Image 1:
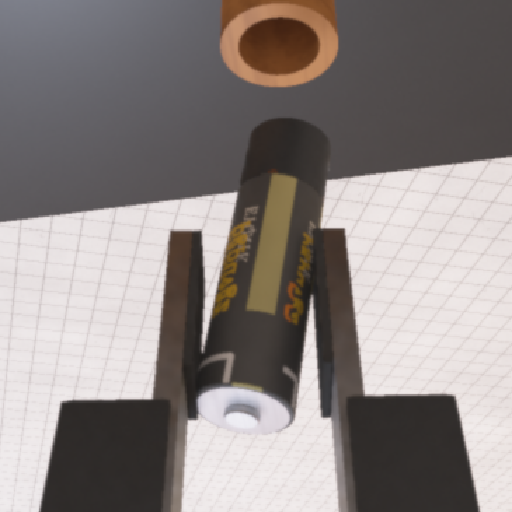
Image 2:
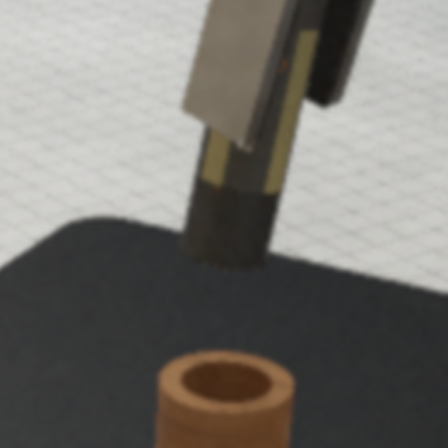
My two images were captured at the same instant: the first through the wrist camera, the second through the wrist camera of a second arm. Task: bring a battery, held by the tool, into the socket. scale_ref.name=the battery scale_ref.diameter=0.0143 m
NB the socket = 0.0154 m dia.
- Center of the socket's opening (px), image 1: (279, 47)
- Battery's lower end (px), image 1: (290, 144)
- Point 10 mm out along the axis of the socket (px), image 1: (280, 86)
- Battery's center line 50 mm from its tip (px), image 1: (242, 411)
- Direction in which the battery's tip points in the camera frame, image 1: [0.15, -0.71, 0.69]
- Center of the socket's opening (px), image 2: (226, 381)
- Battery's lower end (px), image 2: (222, 256)
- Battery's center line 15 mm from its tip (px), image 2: (242, 166)
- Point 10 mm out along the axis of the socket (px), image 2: (230, 326)
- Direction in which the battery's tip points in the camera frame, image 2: [-0.15, 0.88, 0.45]
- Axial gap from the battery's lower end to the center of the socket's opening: 22 mm
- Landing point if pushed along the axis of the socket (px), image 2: (213, 381)
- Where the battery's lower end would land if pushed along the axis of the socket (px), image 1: (286, 53)
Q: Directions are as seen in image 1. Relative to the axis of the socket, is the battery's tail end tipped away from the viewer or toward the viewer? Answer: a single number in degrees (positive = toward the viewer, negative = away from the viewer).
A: 4
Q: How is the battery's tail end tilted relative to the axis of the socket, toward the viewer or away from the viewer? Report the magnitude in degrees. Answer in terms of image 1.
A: Toward, 4°
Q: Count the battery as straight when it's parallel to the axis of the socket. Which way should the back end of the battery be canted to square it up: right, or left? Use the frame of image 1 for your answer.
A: It should be canted right.
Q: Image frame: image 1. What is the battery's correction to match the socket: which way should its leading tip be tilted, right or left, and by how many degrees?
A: Left, 9 degrees
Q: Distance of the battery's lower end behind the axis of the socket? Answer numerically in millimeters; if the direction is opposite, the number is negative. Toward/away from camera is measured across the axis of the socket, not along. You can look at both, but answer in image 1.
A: 2
